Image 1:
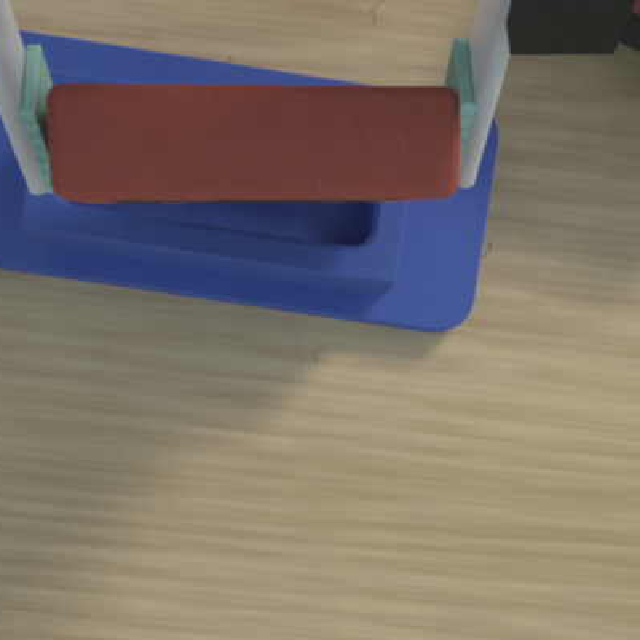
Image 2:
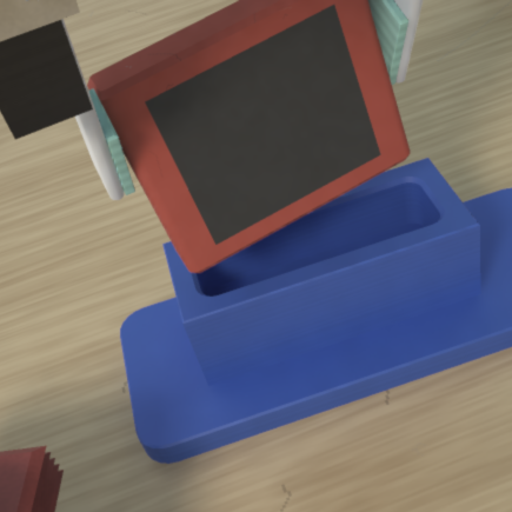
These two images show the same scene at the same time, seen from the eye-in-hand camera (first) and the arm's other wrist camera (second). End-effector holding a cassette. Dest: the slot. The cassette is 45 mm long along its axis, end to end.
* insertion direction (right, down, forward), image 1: [-0.03, -0.03, 1.00]
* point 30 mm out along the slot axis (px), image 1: (211, 137)
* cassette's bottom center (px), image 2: (293, 205)
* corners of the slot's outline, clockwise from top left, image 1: (68, 104), (383, 153), (369, 248), (54, 200)
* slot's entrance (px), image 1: (219, 176)

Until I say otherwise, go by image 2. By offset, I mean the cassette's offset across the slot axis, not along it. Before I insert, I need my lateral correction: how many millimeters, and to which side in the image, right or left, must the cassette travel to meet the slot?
3 mm, right

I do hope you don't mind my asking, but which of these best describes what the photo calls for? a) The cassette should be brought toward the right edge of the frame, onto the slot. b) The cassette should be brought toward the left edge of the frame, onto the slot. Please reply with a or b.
a
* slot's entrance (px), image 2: (313, 233)
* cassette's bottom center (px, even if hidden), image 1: (237, 159)
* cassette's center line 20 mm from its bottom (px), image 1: (245, 152)

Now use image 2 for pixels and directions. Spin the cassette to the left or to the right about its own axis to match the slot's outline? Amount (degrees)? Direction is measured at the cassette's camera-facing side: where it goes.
left, 9°

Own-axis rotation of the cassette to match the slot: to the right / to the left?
left
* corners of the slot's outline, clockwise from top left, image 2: (188, 249), (415, 175), (445, 217), (202, 297)
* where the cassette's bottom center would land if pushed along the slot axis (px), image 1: (238, 172)
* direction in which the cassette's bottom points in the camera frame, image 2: [0.34, 0.73, 0.59]

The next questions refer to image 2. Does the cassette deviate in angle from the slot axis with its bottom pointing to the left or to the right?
right

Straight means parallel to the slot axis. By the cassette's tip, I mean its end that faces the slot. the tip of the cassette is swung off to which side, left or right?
right

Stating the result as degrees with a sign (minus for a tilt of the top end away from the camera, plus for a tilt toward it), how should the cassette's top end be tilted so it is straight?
+8°

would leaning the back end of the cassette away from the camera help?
no

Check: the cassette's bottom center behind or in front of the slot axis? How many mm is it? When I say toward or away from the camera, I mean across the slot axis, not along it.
in front, 2 mm

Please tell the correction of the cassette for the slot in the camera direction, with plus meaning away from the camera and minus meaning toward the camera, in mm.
+2 mm
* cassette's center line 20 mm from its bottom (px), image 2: (263, 130)
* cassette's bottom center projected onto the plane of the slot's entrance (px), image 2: (302, 241)

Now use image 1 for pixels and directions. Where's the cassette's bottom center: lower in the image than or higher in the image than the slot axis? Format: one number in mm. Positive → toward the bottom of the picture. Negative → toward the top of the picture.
-1
